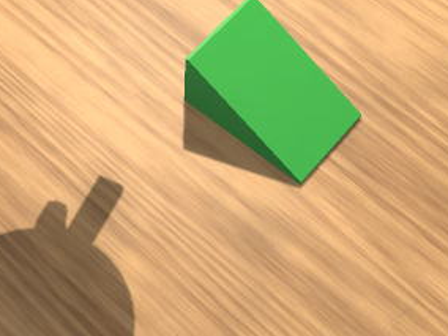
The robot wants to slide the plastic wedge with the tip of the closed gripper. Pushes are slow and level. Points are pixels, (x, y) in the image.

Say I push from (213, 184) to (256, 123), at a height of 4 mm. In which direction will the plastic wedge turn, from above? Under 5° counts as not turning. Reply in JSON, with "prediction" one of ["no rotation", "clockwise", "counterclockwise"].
{"prediction": "counterclockwise"}
